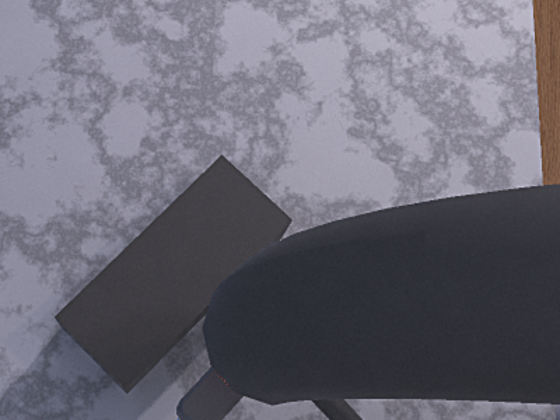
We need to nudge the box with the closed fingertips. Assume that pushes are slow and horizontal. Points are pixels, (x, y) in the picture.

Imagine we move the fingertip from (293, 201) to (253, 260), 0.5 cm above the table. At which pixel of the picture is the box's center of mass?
(174, 274)

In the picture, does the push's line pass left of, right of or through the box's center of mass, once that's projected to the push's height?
Right of it

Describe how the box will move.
It slides, and turns clockwise by about 15° (seen from above).
